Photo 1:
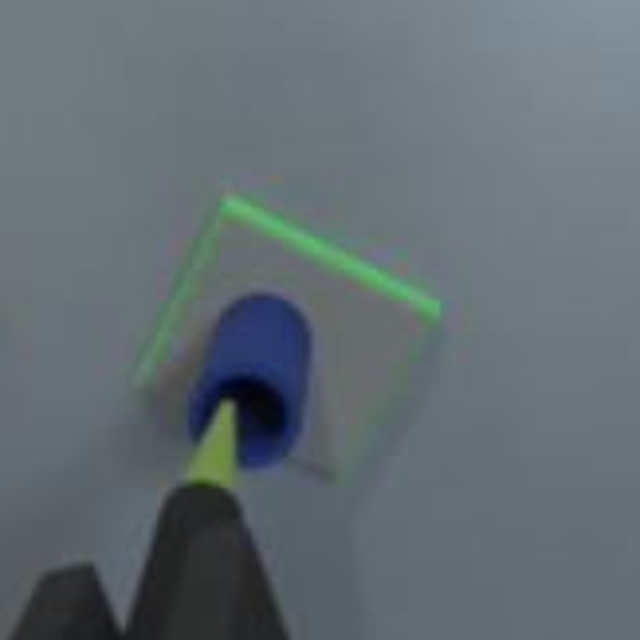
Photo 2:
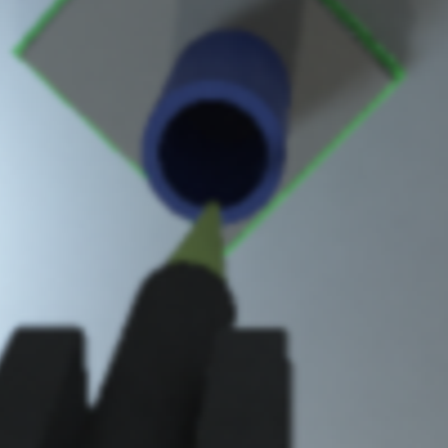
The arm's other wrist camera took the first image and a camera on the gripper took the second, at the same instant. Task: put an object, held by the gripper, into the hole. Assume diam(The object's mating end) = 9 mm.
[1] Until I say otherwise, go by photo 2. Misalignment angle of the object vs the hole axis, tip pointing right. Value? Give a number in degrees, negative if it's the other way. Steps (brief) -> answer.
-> Tip at x=212, y=211
50 mm back along its center line: x=176, y=342
If it were straight, that would be at x=181, y=349
The difference has a component of 4.8 px left
At about 10.5 px/mm, that's 4.8 / 10.5 = 0.5 mm
Its tail end leans asin(0.5 / 50) = 1° that way, so its tip points right
=> 1
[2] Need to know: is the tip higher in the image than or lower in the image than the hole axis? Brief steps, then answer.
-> Tip at x=212, y=211, hole at x=213, y=155
Gap along the axis ≈ 8.2 mm
Pushed straight in, it lands at x=216, y=194
Its miss has a component of 39.4 px down in the image
Scale that way ≈ 7.8 px/mm
Offset = 39.4 / 7.8 = 5.1 mm
=> Lower
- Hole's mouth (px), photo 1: x=244, y=417
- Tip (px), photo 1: x=227, y=406
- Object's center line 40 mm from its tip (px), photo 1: x=202, y=517
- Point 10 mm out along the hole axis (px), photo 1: x=239, y=439
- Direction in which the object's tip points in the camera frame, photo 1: [0.02, -0.36, 0.93]
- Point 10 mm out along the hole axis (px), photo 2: x=208, y=174
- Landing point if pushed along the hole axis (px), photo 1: x=232, y=389
